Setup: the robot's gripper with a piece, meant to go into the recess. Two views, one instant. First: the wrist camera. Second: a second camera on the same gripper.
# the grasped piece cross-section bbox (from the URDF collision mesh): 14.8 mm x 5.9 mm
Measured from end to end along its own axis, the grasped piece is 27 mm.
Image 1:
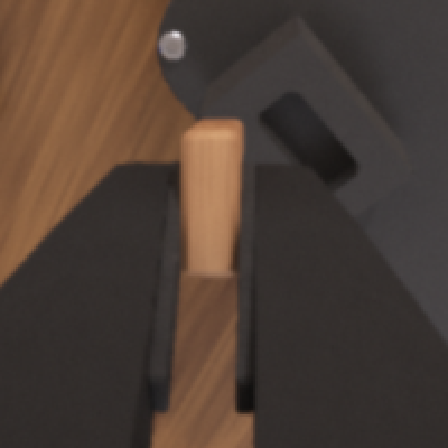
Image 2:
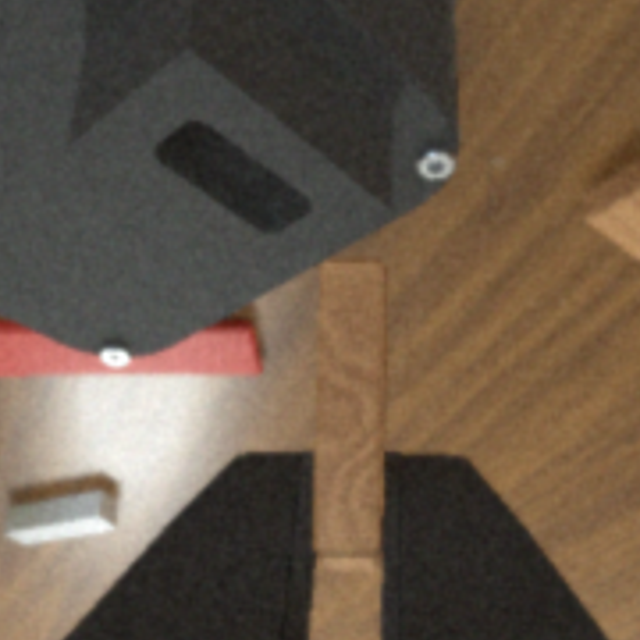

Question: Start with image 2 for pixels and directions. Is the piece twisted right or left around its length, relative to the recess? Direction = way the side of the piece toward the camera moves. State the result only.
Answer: right
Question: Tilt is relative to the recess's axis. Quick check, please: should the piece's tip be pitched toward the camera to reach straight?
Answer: No
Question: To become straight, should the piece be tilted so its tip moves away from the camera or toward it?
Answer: It should be tilted so its tip moves away from the camera.
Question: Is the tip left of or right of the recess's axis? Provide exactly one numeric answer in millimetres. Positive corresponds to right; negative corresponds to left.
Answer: 12.2
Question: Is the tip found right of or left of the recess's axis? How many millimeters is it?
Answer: right, 12.2 mm
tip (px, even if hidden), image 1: [219, 176]
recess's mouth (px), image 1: [309, 144]
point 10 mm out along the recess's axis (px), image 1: [312, 171]
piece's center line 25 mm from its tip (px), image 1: [210, 203]
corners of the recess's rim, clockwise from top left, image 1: [252, 118], [293, 86], [364, 170], [323, 200]
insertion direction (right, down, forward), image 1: [0.02, -0.41, 0.91]
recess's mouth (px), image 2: [235, 181]
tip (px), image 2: [356, 285]
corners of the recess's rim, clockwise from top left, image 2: [145, 153], [195, 114], [320, 207], [269, 238]
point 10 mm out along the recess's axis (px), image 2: [228, 261]
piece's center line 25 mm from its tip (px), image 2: [350, 547]
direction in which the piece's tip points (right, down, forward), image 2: [0.02, -0.99, 0.15]
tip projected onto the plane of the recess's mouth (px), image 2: [358, 182]
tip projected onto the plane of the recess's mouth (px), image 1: [224, 142]
